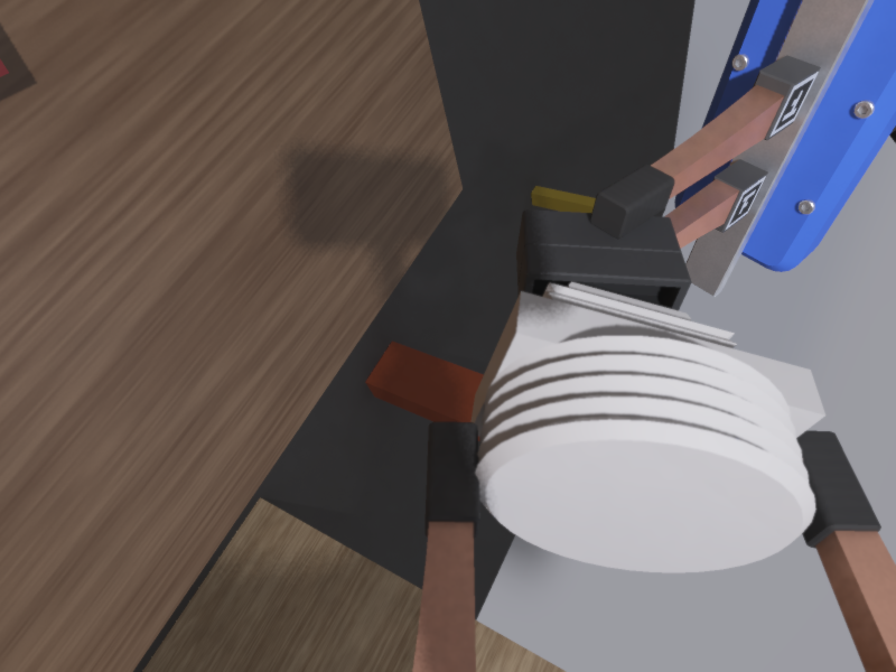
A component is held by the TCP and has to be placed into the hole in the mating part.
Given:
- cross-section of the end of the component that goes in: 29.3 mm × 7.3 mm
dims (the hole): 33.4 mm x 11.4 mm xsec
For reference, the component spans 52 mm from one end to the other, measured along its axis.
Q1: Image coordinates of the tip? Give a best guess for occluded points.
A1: [622, 307]
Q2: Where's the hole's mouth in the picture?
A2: [602, 300]
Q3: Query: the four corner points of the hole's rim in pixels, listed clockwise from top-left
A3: [534, 279], [681, 287], [665, 321], [528, 313]
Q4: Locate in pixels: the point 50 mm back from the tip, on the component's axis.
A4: [635, 505]
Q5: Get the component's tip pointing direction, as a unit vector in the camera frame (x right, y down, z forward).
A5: [0.15, -0.73, 0.66]
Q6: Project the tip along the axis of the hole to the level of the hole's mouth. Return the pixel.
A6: [621, 302]
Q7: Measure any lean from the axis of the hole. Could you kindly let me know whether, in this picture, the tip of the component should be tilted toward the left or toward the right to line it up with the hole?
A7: The tip should be tilted toward the left.
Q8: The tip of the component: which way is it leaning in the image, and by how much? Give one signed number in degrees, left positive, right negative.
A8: -5.6°
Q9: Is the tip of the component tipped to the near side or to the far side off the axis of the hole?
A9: Far side
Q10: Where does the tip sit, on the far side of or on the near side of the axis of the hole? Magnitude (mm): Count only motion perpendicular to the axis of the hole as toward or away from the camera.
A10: Far side, 1.8 mm
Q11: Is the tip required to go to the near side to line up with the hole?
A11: Yes
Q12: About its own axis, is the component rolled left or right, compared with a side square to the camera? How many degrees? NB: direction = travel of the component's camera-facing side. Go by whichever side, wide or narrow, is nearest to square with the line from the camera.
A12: Right, 27.0 degrees
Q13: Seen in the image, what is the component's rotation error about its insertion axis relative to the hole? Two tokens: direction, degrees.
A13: clockwise 10.6
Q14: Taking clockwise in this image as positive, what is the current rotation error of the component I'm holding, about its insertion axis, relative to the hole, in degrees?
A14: +10.6°
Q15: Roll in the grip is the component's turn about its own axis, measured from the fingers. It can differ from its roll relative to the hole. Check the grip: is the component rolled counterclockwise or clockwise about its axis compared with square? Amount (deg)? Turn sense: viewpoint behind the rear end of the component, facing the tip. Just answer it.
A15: Clockwise, 10.7 degrees
